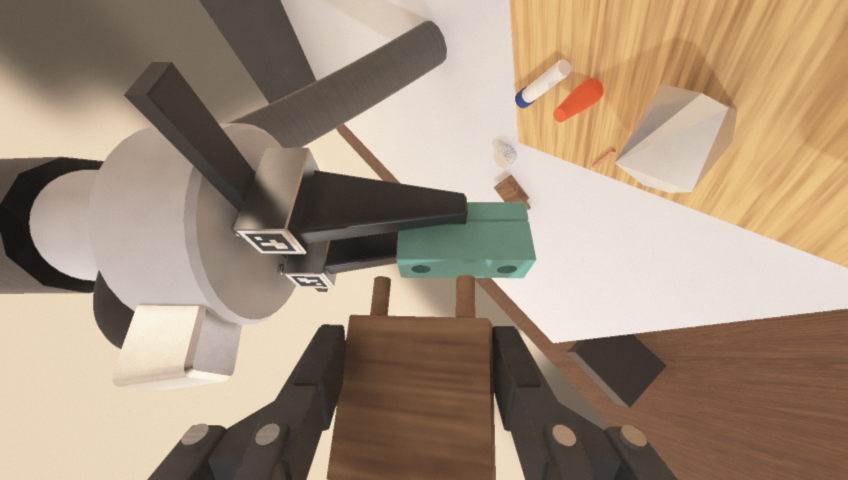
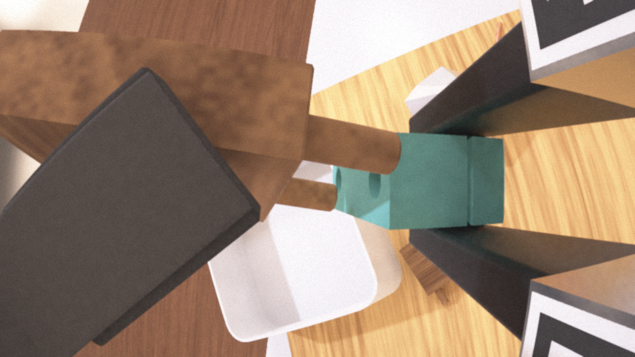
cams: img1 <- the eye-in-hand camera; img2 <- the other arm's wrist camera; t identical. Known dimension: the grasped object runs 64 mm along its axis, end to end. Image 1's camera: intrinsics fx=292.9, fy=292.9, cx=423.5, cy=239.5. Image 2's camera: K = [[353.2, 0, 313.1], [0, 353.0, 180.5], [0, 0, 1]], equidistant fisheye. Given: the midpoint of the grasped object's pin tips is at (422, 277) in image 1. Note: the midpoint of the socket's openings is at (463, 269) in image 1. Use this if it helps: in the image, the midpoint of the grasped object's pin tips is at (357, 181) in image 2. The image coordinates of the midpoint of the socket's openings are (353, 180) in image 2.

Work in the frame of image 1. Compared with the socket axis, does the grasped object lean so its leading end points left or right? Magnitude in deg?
right, 3°
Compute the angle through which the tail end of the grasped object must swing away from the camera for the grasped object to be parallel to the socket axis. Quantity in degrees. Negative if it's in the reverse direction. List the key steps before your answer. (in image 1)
If it were straight, the grasped object would be seen about 68° from end-on
It's seen about 77° from end-on
Its tail end leans 77 - 68 = 9° away from the camera, so its leading end points toward the camera
Final answer: -9
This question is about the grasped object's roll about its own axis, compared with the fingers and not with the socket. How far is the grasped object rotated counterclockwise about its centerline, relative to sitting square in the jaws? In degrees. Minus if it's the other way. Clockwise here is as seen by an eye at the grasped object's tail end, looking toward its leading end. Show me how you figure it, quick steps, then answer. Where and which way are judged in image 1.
Across its leading end, its midline runs from (375, 277) to (474, 276)
Square in the fingers, that would run from (370, 274) to (474, 280)
So it's rolled about 18° counterclockwise
Final answer: 18
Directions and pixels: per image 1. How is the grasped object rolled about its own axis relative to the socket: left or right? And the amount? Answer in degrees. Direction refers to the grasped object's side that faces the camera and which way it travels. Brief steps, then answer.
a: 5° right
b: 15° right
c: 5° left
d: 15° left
Across its leading end, its midline runs from (375, 277) to (474, 276)
Matched to the socket, that would run from (371, 274) to (474, 279)
So it's rolled about 15° left
Final answer: d
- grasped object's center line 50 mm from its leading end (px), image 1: (413, 433)
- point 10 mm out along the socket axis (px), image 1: (465, 294)
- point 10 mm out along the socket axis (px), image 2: (311, 180)
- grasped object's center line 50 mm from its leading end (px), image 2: (102, 139)
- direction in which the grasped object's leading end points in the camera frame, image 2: [0.97, 0.16, 0.19]
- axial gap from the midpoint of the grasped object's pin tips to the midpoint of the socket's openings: 3.2 mm
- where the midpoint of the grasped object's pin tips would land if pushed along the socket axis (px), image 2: (373, 181)
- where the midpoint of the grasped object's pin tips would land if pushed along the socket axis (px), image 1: (422, 269)
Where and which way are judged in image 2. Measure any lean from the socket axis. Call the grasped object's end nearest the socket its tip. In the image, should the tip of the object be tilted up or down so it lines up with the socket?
up
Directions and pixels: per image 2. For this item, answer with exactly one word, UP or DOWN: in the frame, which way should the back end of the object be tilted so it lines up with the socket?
DOWN
